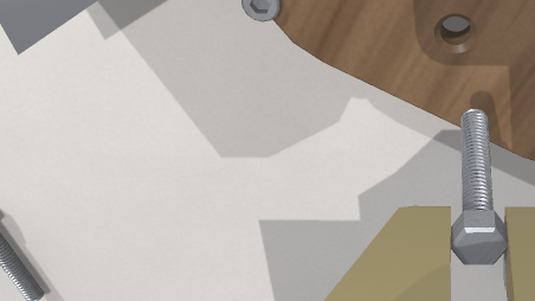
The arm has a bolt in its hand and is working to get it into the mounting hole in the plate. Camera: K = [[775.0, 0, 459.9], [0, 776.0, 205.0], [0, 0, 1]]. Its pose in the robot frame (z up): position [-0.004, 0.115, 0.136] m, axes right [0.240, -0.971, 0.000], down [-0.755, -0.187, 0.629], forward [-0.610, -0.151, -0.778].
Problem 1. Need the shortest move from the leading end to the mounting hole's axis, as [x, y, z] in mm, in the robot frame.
[3.7, 3.8, 0.0]

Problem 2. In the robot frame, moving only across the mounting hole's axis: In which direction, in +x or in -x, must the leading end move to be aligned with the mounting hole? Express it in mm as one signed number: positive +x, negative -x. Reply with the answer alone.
3.7

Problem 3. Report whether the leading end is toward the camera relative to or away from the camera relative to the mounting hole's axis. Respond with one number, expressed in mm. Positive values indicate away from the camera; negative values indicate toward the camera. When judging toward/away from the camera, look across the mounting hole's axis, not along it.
4.5

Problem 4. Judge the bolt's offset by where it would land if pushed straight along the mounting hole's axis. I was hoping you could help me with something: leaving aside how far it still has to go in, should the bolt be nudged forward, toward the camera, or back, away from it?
forward

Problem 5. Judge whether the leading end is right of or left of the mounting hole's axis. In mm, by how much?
right, 2.7 mm

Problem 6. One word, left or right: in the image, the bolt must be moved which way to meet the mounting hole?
left

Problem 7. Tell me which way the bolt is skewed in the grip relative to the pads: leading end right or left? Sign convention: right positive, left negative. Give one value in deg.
-0.6

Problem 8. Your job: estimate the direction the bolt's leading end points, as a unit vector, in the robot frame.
[0.05, 0.02, -1.00]

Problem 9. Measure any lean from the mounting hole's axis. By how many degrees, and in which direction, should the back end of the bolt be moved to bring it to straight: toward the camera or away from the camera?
3.1°, toward the camera

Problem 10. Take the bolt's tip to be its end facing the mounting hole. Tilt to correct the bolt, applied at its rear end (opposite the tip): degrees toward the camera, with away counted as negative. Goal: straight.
3.1°
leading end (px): (474, 119)
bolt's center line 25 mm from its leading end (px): (479, 242)
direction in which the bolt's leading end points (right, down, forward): [-0.01, -0.67, 0.74]
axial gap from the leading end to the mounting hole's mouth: 17.9 mm
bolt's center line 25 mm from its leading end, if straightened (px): (477, 234)
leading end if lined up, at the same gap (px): (454, 92)
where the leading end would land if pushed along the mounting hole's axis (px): (472, 59)
